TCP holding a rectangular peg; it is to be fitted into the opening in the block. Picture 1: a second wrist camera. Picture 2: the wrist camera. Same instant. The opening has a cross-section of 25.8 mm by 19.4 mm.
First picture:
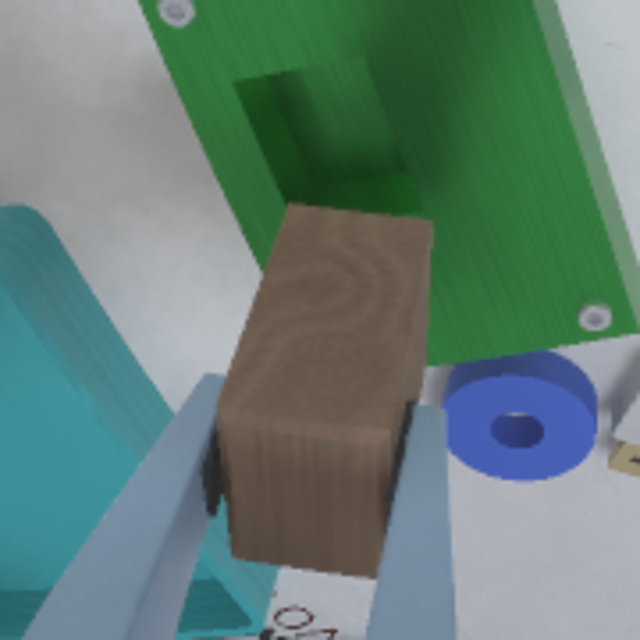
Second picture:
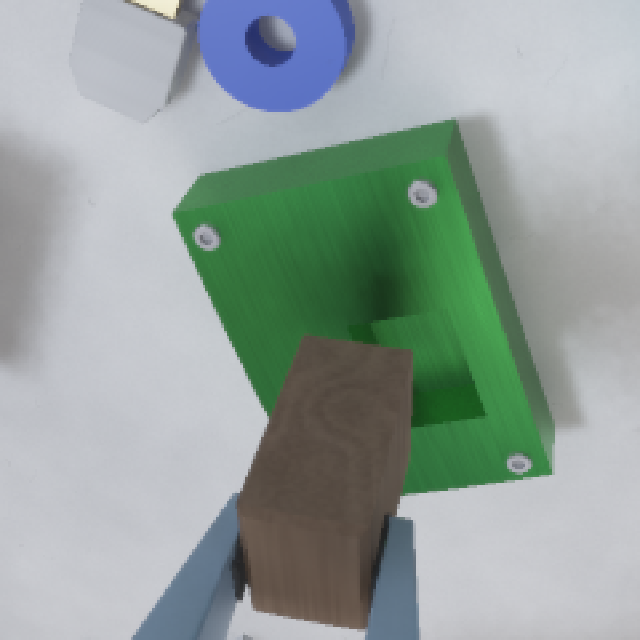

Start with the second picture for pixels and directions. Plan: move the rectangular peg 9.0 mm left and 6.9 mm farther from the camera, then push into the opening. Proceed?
Not yet. That move goes the wrong way. Swing the rectangular peg's tail end 2° closer to the camera, pivoting on its tip. Turn it 20° counterclockwise, as seen from its tail end. Move the rectangular peg 9.0 mm right and 6.9 mm farther from the camera. Then slide it straight in.
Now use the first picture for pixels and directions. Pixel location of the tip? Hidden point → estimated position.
(360, 283)
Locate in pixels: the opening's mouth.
(328, 148)
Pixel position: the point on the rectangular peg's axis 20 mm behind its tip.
(334, 385)
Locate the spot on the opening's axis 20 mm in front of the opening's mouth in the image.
(296, 235)
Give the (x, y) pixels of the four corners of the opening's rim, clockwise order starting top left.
(231, 81), (363, 55), (424, 210), (297, 231)
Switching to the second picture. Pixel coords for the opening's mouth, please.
(417, 373)
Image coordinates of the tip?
(359, 393)
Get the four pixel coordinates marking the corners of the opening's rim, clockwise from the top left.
(346, 326), (447, 308), (487, 416), (391, 430)
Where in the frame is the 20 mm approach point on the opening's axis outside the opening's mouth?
(402, 444)
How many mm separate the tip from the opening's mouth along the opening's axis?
17.8 mm
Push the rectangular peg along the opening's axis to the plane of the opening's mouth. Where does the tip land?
(377, 332)
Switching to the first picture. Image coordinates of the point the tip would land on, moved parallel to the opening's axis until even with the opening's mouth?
(382, 203)
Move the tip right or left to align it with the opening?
Left
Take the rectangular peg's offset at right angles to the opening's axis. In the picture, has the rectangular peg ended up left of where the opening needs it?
No
